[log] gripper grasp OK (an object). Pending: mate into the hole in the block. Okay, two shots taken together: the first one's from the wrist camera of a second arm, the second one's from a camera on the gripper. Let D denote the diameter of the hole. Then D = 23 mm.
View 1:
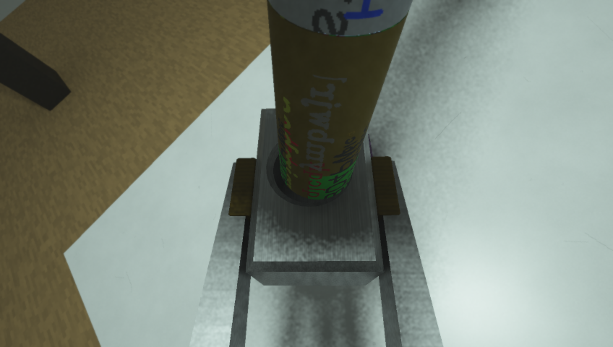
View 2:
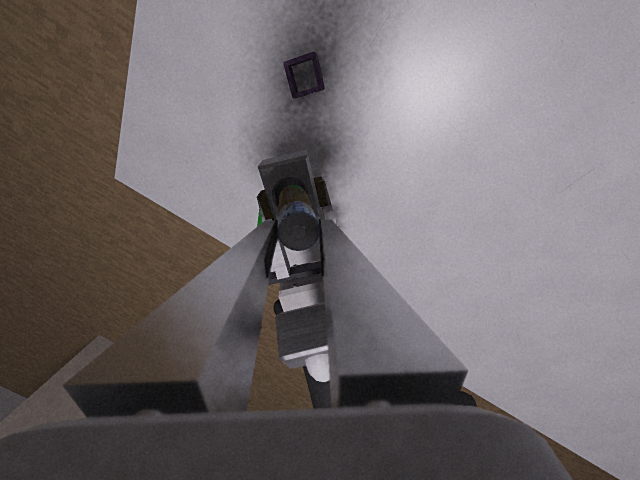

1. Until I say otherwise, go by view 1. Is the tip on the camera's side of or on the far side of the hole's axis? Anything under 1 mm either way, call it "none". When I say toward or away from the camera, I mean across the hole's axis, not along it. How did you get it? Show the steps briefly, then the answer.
View 1: tip at [315, 167], hole at [309, 165]
View 2: tip at [293, 199], hole at [290, 195]
Let g be the gap along the axis, d the offset away from view 1's camera, and s the offset to the right in view 1
s ≈ 2.0 mm
In view 1 it looks -0.6 mm out along the axis: 0.49 g + 0.87 d - 0.02 s = -0.6
In view 2 it looks 2.4 mm out along the axis: 0.27 g - 0.9 d - 0.33 s = 2.4
Solving: g = 3.2 mm, d = -2.4 mm
Answer: camera's side
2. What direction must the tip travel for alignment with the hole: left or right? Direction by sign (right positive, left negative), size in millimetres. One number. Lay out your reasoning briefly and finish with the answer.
Tip at [315, 167], hole at [309, 165]
Gap along the axis ≈ 3.2 mm
Pushed straight in, it lands at [315, 172]
Its miss has a component of 6.4 px right
Scale that way ≈ 3.25 px/mm
Offset = 6.4 / 3.25 = 2.0 mm
Answer: -2.0
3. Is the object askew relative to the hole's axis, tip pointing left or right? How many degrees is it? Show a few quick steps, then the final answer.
Tip at [315, 167]
30 mm back along its center line: [325, 91]
If it were straight, that would be at [316, 96]
The difference has a component of 9.5 px right
At about 4.91 px/mm, that's 9.5 / 4.91 = 1.9 mm
Its rear end leans asin(1.9 / 30) = 4° that way, so its tip points left
Answer: 4 degrees left
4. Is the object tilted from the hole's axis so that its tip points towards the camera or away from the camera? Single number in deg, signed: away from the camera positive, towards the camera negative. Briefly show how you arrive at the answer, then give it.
If it were straight, the object would be seen about 29° from end-on
It's seen about 31° from end-on
Its rear end leans 31 - 29 = 2° away from the camera, so its tip points towards the camera
Answer: -2
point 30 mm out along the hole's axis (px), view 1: [307, 98]
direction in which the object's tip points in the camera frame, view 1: [-0.04, 0.50, 0.86]
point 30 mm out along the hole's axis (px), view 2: [288, 208]
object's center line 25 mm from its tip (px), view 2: [294, 207]
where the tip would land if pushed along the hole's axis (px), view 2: [293, 197]
